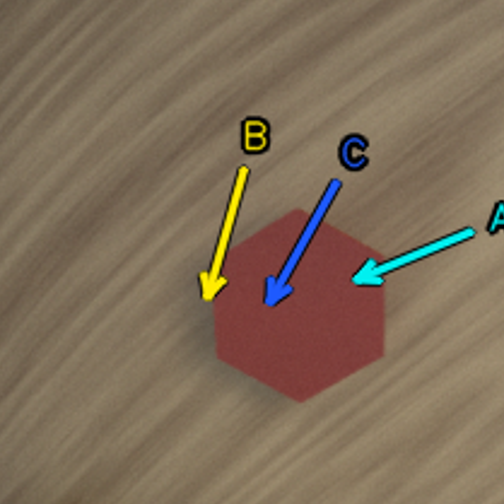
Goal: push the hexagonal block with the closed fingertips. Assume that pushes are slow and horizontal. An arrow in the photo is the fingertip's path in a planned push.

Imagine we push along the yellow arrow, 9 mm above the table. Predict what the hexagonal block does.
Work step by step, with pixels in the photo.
The push goes from (244, 169) to (207, 296).
In the photo, it goes mostly down.
The center of mass is at (299, 305).
The push's line passes left of the center of mass.
Pushing down, left of the center of mass, turns it counterclockwise.
Answer: It slides, and turns counterclockwise by about 25° (seen from above).
